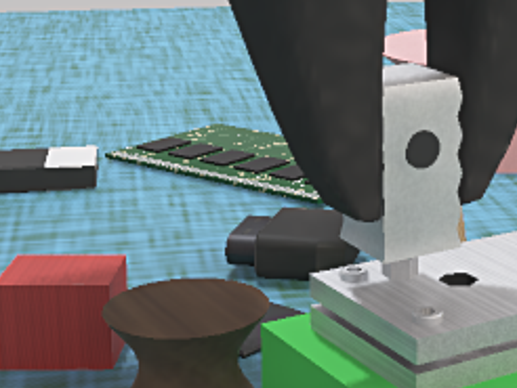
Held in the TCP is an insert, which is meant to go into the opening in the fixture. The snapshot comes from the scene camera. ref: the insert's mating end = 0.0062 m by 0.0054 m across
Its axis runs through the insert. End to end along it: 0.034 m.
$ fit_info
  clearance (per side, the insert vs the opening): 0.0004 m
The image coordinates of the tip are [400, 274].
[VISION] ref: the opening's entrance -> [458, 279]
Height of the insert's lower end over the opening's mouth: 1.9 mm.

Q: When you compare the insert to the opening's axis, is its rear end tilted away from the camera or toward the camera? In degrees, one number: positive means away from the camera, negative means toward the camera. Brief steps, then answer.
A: Tip at [400, 274]
30 mm back along its center line: [399, 99]
If it were straight, that would be at [401, 99]
The difference has a component of 0.5 px toward the camera
At about 1.33 px/mm, that's 0.5 / 1.33 = 0.4 mm
Its rear end leans asin(0.4 / 30) = 1° that way, so its tip points away from the camera
Answer: -1
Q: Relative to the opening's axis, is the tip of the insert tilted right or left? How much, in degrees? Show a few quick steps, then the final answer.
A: Tip at [400, 274]
30 mm back along its center line: [399, 99]
If it were straight, that would be at [401, 99]
The difference has a component of 2.0 px left
At about 6.19 px/mm, that's 2.0 / 6.19 = 0.3 mm
Its rear end leans asin(0.3 / 30) = 1° that way, so its tip points right
Answer: 1° right
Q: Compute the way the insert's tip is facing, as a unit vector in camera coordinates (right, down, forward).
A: [0.00, 0.97, 0.23]
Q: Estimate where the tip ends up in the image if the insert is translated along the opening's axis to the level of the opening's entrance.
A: [400, 285]
